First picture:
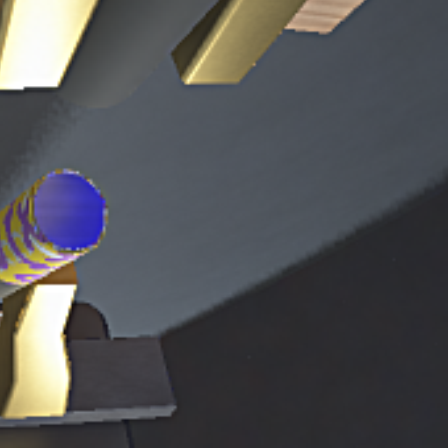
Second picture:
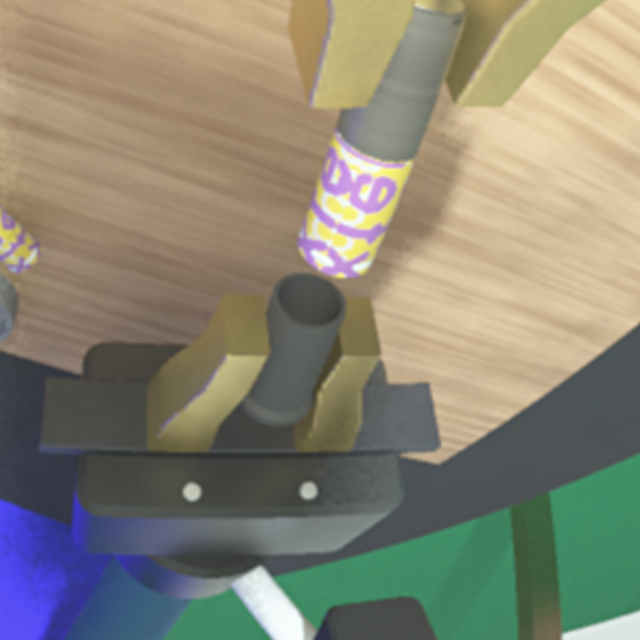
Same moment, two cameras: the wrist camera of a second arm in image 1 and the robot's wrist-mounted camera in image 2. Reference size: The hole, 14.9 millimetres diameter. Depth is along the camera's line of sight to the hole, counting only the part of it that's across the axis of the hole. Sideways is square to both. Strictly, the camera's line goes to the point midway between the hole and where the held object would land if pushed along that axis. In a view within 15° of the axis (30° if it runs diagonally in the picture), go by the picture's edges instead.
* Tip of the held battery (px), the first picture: (69, 211)
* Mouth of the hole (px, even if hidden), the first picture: (85, 49)
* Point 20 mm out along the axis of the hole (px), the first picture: (40, 108)
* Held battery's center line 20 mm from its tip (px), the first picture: (25, 241)
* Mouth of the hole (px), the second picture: (309, 300)
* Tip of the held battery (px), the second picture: (334, 251)
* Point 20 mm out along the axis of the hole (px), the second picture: (333, 233)
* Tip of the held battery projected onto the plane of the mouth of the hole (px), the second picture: (297, 351)
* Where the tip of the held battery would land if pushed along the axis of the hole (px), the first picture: (143, 147)

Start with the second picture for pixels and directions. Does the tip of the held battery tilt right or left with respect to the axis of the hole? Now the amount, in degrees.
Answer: 2° left

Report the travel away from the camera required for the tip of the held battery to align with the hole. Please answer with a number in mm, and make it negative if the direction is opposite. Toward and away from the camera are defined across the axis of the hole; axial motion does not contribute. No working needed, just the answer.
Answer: 15.4

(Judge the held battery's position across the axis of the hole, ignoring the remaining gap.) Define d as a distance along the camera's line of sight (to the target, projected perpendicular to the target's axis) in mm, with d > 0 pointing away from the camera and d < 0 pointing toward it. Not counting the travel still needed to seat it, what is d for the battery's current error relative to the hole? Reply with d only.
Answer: -15.4

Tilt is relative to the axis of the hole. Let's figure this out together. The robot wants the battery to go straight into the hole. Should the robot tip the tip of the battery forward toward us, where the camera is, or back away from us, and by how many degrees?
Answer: Back away from us, 3 degrees.
